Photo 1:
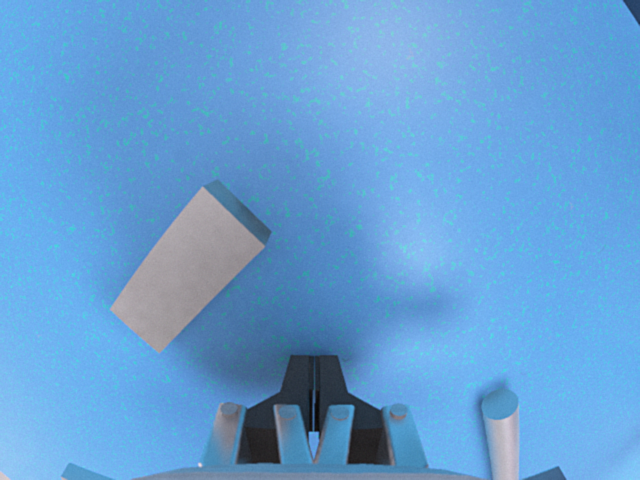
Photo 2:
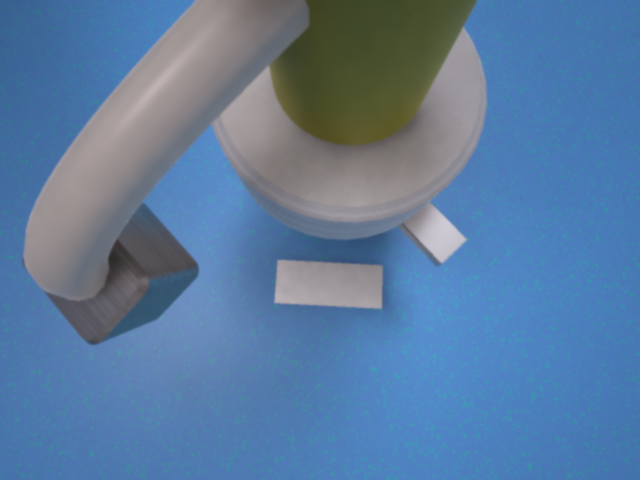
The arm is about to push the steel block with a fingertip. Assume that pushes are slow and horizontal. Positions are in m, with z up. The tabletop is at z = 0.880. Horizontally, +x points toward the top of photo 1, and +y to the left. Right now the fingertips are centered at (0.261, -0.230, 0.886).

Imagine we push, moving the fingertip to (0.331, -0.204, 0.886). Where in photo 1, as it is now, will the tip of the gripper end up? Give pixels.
(213, 166)

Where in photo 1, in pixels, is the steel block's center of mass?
(182, 273)

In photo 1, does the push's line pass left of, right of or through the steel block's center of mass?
Right of it

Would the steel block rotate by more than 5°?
Yes.
